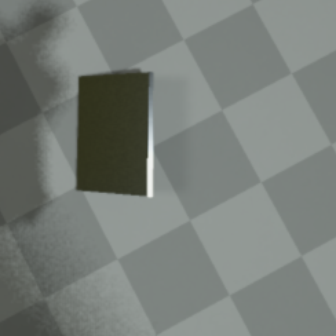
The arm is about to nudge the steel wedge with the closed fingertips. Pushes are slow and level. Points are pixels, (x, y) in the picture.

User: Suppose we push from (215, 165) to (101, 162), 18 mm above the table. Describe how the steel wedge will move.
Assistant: It slides, and turns clockwise by about 50° (seen from above).
